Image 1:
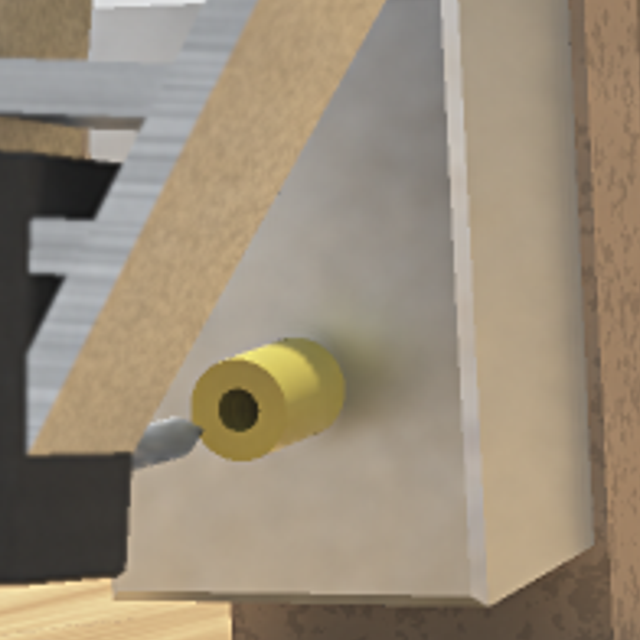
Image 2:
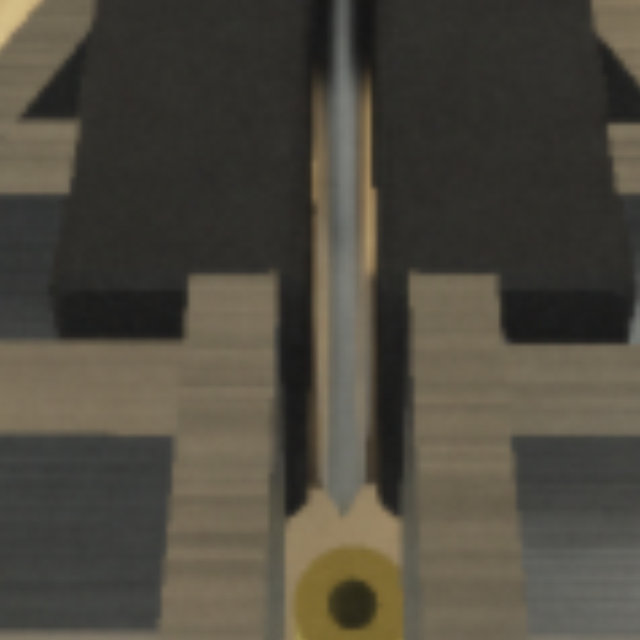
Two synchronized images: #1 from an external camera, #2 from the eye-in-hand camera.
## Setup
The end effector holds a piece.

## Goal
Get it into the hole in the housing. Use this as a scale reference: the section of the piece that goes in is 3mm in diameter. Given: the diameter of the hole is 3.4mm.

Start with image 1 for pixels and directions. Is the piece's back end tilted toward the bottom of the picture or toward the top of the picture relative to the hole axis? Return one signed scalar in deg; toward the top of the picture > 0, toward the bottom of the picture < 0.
2
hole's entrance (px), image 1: (238, 410)
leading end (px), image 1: (200, 430)
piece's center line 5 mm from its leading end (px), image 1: (173, 438)
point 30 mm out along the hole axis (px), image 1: (77, 472)
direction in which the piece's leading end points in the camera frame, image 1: [0.41, -0.11, 0.91]
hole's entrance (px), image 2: (352, 604)
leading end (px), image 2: (343, 514)
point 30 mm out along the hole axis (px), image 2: (348, 284)
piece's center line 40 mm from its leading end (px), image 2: (342, 58)
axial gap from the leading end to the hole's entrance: 8.8 mm
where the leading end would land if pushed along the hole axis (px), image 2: (344, 601)
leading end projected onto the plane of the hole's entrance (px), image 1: (245, 413)
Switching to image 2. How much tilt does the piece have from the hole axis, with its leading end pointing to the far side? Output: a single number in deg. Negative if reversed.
2
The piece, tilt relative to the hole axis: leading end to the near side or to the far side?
far side
